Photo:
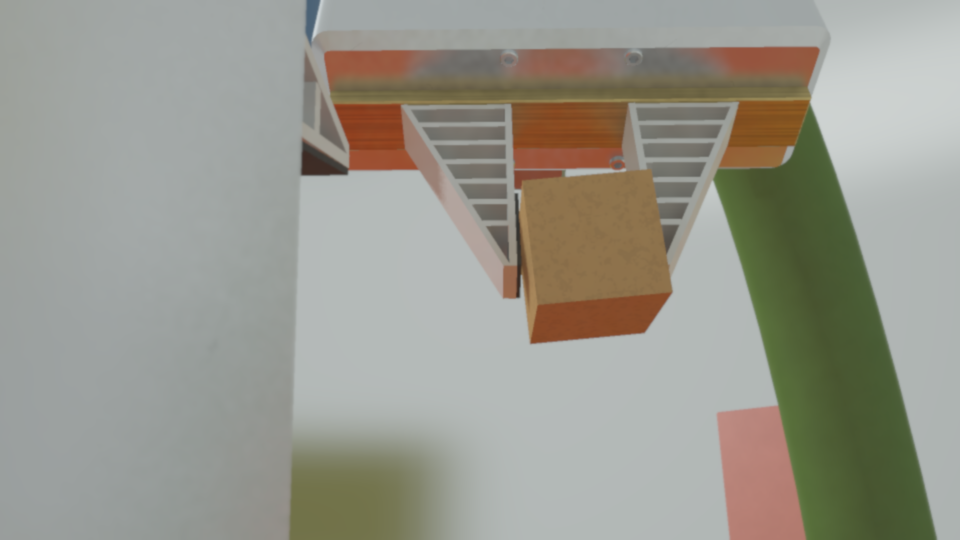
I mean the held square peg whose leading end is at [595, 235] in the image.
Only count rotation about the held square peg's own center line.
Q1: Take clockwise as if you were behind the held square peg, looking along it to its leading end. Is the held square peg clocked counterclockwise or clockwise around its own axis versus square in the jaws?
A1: Clockwise

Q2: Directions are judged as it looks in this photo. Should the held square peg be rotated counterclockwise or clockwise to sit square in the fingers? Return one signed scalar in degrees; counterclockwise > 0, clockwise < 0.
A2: -5

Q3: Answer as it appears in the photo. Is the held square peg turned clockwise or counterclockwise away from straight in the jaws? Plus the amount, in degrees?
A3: Counterclockwise, 5 degrees

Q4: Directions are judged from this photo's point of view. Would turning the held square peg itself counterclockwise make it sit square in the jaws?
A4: No
